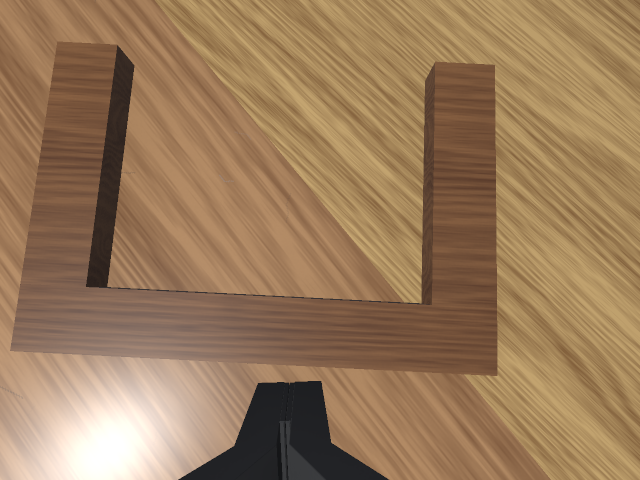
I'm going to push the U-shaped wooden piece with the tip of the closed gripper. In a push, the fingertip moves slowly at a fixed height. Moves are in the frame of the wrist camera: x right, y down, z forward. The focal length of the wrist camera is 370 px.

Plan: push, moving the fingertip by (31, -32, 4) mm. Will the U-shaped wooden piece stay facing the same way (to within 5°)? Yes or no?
No

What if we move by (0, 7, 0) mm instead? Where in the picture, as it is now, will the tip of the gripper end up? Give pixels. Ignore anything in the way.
(290, 430)

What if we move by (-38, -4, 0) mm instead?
(179, 399)

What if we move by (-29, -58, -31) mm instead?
(168, 241)
